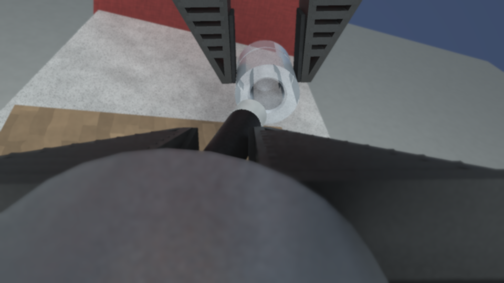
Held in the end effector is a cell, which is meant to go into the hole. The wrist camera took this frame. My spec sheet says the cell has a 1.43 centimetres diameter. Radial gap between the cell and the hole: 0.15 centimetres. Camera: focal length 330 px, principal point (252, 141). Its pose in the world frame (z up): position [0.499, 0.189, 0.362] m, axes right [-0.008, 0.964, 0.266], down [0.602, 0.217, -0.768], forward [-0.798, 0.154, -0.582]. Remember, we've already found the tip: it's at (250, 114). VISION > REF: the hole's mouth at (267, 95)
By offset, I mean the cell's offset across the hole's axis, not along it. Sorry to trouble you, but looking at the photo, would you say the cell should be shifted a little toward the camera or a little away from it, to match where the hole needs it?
away

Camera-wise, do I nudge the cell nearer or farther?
farther

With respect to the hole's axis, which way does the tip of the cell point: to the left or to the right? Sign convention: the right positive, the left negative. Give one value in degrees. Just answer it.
15

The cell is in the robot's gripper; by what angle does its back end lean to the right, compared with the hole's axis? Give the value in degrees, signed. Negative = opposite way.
-15

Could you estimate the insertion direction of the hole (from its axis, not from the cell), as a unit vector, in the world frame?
[-1.00, 0.00, -0.08]

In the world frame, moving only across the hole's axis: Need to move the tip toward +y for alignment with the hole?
Yes

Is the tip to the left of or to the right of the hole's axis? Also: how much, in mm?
8 mm left

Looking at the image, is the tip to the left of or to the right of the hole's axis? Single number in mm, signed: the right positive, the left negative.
-8

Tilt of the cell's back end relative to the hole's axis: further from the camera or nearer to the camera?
Nearer

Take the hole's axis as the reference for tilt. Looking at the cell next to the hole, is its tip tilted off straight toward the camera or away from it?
Its tip is tilted off away from the camera.

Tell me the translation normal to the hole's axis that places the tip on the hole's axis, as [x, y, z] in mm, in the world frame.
[0.0, 8.7, 0.1]
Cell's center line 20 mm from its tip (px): (237, 135)
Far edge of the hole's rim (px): (268, 111)
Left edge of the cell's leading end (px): (235, 113)
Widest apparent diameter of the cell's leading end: 33 px
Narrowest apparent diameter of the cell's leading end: 29 px
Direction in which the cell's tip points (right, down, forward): [0.25, -0.48, 0.84]
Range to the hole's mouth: 16.6 cm
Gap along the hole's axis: 23 mm
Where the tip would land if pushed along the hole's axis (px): (250, 91)
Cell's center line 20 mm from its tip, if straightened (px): (251, 139)
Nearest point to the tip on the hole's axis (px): (270, 118)
